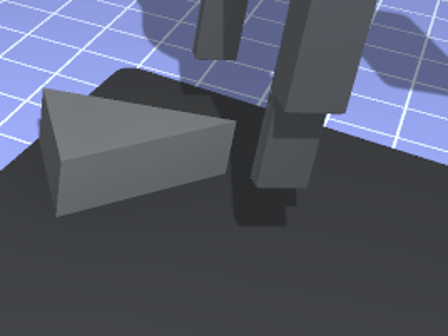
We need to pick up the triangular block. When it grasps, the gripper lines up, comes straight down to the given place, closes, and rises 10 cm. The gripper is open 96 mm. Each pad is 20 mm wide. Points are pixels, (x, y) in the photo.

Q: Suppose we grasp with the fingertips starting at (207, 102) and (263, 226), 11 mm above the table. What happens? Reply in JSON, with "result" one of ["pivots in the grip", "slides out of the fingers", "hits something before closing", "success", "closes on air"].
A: {"result": "success"}
